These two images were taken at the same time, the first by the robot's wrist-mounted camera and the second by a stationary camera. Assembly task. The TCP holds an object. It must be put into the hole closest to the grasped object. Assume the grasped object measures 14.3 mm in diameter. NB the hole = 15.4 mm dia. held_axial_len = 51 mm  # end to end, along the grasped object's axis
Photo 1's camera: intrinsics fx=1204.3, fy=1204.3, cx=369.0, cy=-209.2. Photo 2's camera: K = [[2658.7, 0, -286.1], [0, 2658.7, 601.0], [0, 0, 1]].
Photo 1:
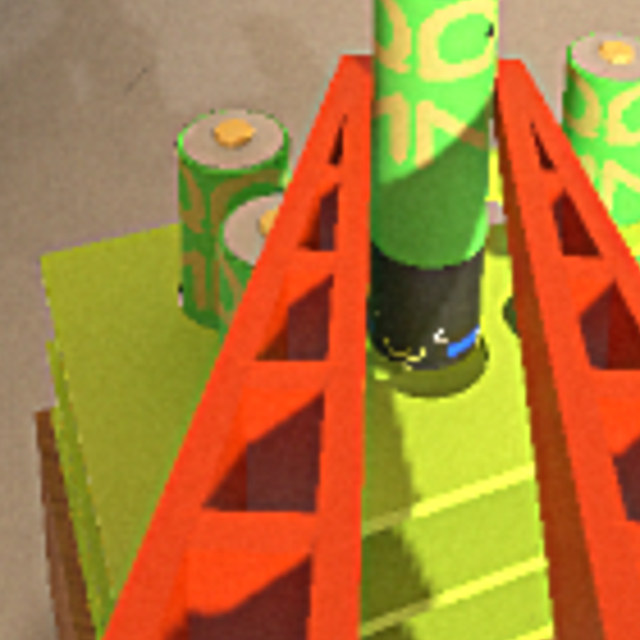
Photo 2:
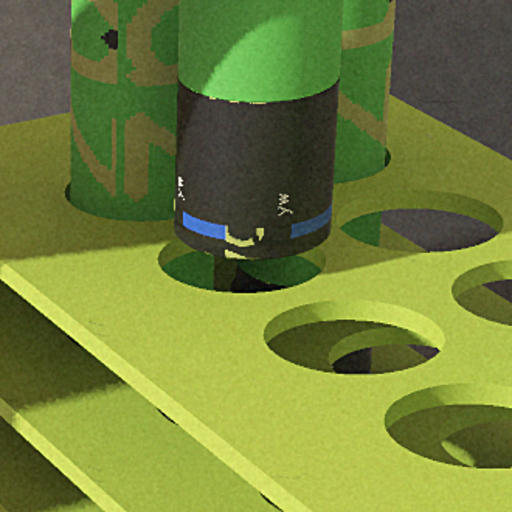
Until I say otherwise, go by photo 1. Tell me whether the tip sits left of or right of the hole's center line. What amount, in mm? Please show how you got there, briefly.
Tip at (423, 329), hole at (426, 350)
Gap along the axis ≈ 2.5 mm
Pushed straight in, it lands at (422, 345)
Its miss has a component of 4.8 px left
Scale that way ≈ 7.96 px/mm
Offset = 4.8 / 7.96 = 0.6 mm
So: 0.6 mm left
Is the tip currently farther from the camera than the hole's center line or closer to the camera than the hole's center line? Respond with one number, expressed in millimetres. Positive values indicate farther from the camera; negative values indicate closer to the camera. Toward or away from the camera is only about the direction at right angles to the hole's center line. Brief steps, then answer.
Photo 1: tip at (423, 329), hole at (426, 350)
Photo 2: tip at (251, 231), hole at (241, 259)
Let g be the gap along the axis, d the offset away from photo 1's camera, and s the offset to the right in photo 1
s ≈ -0.6 mm
In photo 1 it looks 2.4 mm out along the axis: 0.74 g + 0.68 d = 2.4
In photo 2 it looks 0.9 mm across the axis (right is positive): 1.0 d + 0.07 s = 0.9
Solving: g = 2.4 mm, d = 0.9 mm
So: +0.9
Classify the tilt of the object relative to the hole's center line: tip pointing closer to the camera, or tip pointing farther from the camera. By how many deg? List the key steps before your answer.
Tip at (423, 329)
30 mm back along its center line: (431, 122)
If it were straight, that would be at (431, 122)
The difference has a component of 0.0 px closer to the camera
At about 4.79 px/mm, that's 0.0 / 4.79 = 0.0 mm
Its tail end leans asin(0.0 / 30) = 0° that way
So: 0 degrees
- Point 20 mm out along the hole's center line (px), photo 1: (432, 216)
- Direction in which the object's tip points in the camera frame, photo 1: [-0.02, 0.95, 0.31]
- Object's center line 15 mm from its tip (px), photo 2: (258, 76)
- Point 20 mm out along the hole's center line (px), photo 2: (249, 52)
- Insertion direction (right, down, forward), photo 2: [0.06, 0.86, 0.51]
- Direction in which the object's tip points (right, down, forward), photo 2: [0.06, 0.86, 0.51]
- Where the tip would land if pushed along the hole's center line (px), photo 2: (250, 256)
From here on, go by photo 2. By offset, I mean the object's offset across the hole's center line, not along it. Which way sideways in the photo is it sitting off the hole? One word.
right
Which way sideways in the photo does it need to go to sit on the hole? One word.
left
